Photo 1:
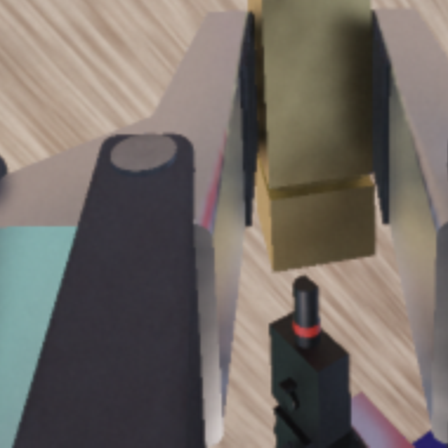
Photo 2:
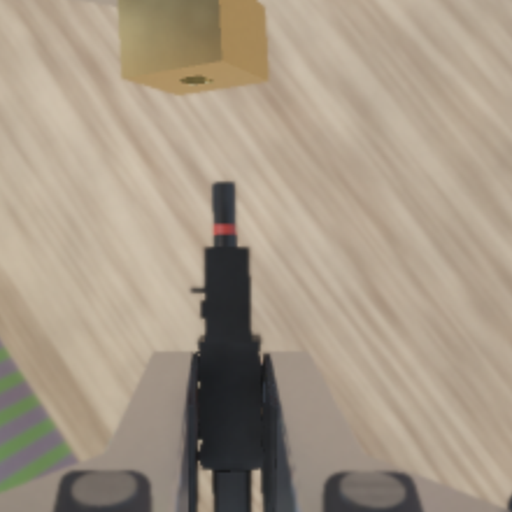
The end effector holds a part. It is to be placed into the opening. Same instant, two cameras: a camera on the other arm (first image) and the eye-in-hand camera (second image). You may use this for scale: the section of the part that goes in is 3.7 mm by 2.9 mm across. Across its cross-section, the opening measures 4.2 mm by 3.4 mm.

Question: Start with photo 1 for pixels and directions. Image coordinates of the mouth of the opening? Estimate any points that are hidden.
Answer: (313, 231)

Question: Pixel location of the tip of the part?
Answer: (306, 283)

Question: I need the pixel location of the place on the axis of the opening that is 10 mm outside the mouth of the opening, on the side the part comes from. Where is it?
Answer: (315, 304)

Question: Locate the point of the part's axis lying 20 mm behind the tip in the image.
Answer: (310, 421)

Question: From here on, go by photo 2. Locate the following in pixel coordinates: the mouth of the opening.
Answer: (197, 80)

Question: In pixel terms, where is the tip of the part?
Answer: (226, 182)

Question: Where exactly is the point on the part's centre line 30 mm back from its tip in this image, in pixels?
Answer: (231, 431)

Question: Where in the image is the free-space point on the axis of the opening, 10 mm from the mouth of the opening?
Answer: (202, 167)

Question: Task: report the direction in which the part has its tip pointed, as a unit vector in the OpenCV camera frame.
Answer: [-0.02, -1.00, 0.04]

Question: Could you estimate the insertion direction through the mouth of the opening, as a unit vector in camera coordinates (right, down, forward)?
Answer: [-0.05, -1.00, 0.00]

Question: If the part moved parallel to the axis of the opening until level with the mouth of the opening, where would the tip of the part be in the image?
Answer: (222, 88)

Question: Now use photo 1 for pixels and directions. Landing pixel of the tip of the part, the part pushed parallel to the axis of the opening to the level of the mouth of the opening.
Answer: (303, 204)

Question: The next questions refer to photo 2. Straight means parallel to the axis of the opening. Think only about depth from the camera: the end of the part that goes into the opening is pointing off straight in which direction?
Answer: Away from the camera

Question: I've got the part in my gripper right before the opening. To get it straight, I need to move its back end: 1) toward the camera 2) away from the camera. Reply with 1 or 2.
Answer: 2

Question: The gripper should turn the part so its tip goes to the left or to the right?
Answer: So the tip goes to the left.

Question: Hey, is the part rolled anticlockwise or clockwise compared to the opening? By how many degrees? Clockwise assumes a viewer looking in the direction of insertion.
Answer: clockwise, 24.5°

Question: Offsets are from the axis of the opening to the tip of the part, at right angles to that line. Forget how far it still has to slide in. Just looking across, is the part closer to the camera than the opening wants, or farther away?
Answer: farther away

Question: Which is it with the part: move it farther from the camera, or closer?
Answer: Move it closer to the camera, 5.4 mm.
